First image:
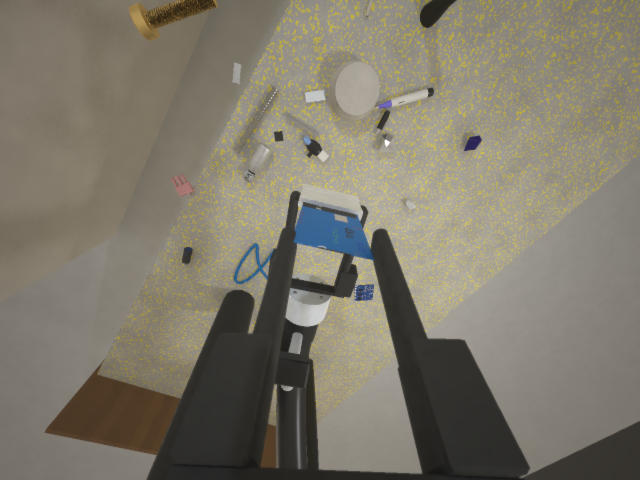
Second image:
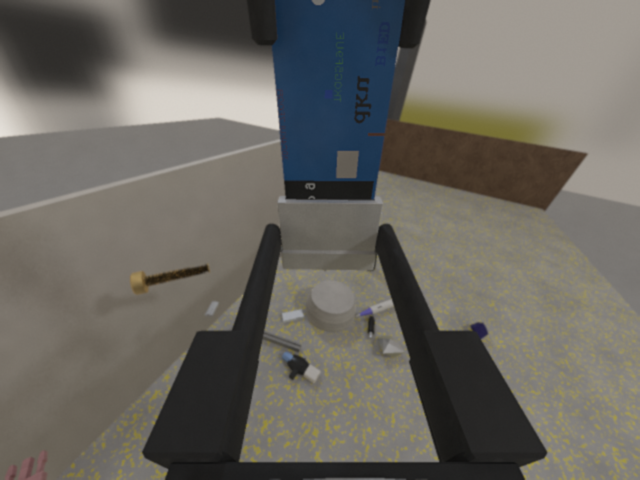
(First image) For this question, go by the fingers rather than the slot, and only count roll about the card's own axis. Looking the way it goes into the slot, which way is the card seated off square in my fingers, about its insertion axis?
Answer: Clockwise

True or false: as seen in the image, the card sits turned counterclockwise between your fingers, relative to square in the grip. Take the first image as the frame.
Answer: False

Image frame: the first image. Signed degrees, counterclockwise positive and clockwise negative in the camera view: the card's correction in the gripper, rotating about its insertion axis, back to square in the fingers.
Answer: 13°
